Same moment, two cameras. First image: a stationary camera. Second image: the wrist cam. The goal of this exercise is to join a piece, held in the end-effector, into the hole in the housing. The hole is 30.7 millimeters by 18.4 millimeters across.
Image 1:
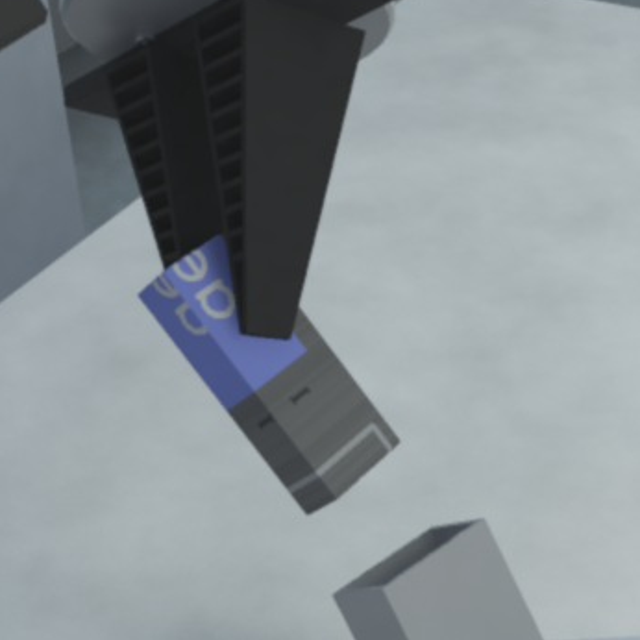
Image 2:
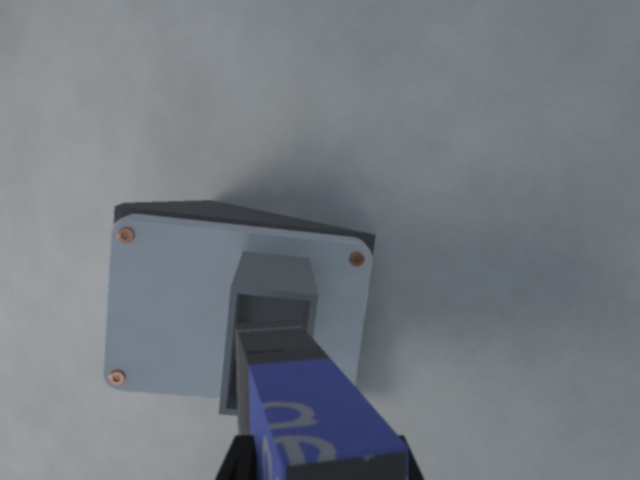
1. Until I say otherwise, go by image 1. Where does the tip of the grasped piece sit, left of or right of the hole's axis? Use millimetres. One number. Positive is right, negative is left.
-3.1
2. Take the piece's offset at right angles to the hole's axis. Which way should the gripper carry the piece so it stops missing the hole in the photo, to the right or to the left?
It should carry it to the right.
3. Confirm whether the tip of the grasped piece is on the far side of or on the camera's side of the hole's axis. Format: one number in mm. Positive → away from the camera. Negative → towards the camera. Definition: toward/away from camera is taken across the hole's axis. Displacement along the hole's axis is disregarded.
-1.9
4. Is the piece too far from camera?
No
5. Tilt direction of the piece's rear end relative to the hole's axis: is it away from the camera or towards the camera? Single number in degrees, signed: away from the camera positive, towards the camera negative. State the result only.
2.9
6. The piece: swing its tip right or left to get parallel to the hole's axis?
left
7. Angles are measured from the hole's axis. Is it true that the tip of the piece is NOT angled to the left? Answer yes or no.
yes
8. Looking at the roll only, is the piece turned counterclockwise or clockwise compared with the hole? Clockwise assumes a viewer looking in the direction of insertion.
counterclockwise
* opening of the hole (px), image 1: (408, 556)
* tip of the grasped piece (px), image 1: (355, 479)
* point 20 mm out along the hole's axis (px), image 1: (371, 481)
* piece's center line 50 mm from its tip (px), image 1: (223, 306)
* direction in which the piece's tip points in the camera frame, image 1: [0.59, 0.79, 0.14]
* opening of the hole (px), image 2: (267, 355)
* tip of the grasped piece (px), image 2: (267, 380)
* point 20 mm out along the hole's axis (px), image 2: (265, 390)
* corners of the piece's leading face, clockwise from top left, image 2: (234, 323), (296, 319), (298, 434), (238, 441)
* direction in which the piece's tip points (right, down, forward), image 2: [-0.22, -0.06, 0.97]
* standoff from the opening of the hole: 22.6 mm
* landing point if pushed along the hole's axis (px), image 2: (269, 341)
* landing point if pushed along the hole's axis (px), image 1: (397, 563)
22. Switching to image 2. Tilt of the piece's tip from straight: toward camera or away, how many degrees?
Away, 7.2°
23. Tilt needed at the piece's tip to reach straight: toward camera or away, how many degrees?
Toward, 7.2°
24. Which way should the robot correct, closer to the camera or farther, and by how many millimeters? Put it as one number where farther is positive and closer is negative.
+3.7 mm
